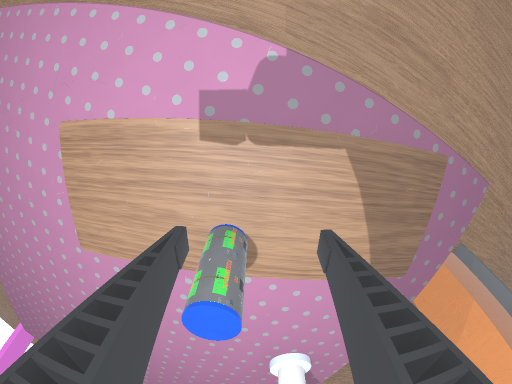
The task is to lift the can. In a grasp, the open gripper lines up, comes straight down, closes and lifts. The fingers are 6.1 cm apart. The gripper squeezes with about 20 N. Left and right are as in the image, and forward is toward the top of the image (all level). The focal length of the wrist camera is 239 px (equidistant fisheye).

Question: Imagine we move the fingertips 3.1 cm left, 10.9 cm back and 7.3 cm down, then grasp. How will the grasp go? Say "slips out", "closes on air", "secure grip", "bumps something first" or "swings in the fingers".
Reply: bumps something first

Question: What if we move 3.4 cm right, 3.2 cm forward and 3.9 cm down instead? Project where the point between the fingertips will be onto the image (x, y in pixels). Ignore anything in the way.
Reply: (314, 153)

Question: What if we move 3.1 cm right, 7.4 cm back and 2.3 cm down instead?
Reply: (297, 307)
